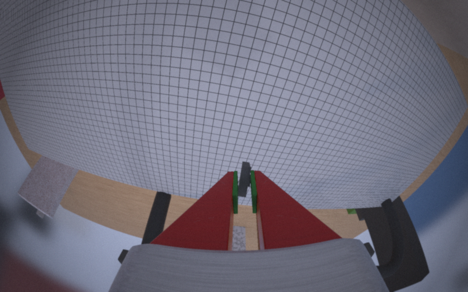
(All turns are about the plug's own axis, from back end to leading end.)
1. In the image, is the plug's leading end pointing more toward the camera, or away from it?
Away
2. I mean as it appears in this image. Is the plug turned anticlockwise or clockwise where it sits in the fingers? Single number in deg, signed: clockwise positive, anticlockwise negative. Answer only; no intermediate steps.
11
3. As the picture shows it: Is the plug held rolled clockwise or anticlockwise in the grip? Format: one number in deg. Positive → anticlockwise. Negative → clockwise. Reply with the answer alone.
-11
